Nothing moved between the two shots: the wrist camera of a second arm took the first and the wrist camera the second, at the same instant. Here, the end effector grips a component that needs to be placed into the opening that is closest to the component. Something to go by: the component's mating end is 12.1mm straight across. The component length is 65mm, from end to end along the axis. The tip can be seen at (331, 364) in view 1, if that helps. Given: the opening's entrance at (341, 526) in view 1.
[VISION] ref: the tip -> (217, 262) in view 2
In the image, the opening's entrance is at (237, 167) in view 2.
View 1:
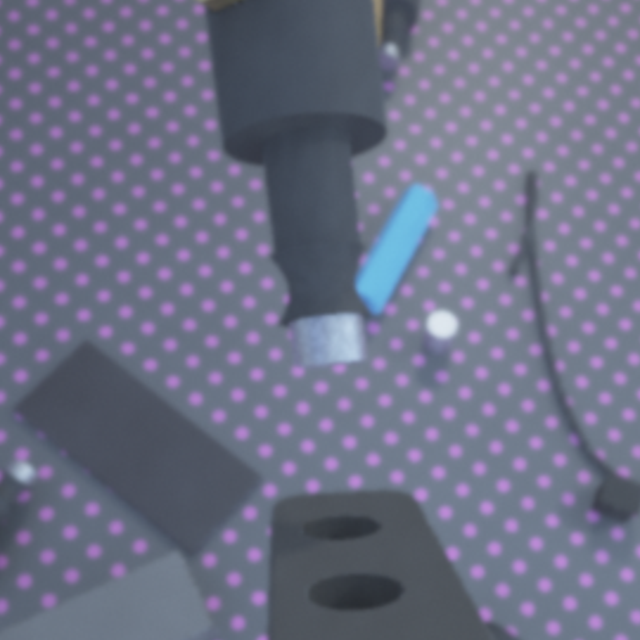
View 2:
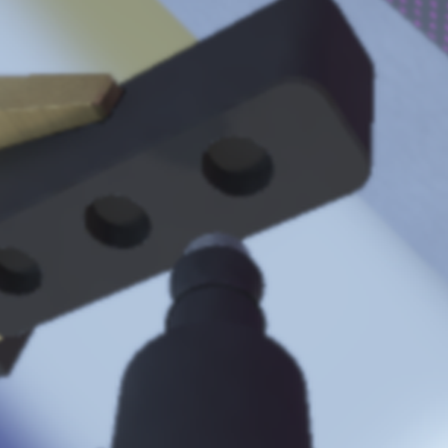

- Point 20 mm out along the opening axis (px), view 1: (336, 414)
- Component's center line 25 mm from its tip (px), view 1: (313, 208)
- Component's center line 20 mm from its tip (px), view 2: (215, 333)
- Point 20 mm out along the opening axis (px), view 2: (223, 234)
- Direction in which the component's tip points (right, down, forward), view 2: [0.01, -0.52, 0.86]
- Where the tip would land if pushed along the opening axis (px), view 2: (237, 165)
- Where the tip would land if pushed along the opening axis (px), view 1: (337, 526)
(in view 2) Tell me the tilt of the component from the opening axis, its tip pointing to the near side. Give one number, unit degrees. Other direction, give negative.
-10
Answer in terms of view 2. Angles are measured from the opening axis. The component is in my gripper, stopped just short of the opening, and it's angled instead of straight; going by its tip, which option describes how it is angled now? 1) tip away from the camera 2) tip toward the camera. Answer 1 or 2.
1
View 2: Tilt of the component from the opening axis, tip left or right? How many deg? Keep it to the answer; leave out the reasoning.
5° left
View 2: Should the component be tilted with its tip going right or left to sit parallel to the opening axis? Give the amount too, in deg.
5° right
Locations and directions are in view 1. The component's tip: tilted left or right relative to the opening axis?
Right
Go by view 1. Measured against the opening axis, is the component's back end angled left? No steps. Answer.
Yes
